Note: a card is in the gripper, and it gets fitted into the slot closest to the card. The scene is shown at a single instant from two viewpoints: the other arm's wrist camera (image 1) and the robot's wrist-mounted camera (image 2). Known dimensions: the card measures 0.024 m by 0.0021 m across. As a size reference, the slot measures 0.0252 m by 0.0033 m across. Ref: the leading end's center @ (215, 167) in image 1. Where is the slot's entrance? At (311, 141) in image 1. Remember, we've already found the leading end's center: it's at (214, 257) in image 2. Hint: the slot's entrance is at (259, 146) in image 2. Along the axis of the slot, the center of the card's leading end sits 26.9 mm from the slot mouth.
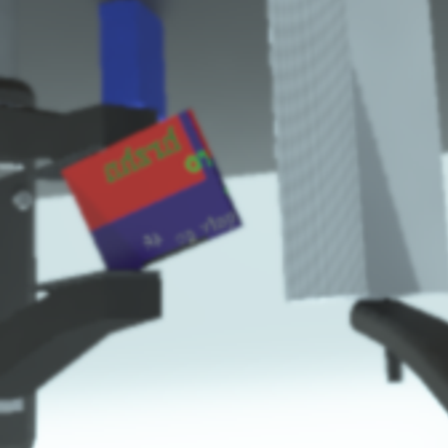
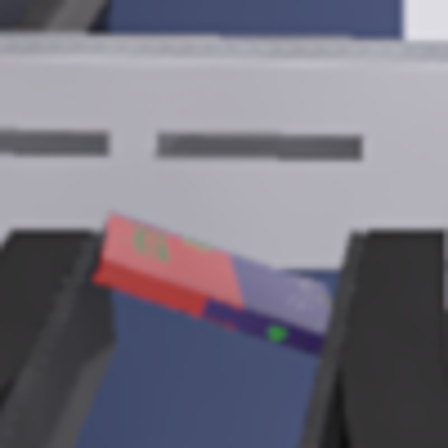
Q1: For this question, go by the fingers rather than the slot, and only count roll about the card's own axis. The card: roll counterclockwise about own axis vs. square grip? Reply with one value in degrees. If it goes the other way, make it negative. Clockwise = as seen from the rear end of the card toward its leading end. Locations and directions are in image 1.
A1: -21

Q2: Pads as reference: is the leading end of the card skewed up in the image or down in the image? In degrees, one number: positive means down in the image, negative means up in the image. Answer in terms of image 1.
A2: -13

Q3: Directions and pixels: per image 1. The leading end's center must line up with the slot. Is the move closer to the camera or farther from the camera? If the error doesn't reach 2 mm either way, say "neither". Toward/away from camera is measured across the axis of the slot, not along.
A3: Closer

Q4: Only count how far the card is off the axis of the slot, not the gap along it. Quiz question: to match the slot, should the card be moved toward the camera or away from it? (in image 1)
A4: Toward it

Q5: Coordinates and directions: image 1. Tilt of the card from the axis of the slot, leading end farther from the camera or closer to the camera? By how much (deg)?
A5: Farther, 10°

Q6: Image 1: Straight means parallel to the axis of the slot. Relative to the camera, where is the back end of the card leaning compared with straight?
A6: Toward the camera

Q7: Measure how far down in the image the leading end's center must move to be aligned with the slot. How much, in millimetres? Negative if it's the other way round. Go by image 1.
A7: -1

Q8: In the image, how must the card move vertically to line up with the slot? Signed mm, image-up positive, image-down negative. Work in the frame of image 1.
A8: +1 mm

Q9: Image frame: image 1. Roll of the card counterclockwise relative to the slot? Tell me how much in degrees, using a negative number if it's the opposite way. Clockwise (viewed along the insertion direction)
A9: -20

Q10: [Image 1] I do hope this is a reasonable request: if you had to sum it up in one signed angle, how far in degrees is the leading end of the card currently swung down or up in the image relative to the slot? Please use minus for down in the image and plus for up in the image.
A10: +11°

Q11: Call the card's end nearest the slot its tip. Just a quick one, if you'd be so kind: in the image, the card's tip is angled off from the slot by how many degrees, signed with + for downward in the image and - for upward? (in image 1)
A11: -11°
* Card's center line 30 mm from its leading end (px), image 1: (96, 222)
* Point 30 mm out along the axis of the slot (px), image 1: (181, 167)
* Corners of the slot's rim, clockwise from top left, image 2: (156, 131), (364, 134), (363, 161), (155, 158)
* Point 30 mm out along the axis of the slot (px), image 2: (208, 210)
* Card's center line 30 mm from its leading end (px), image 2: (226, 309)
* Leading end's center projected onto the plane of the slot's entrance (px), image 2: (258, 194)
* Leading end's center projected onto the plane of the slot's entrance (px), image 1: (331, 145)
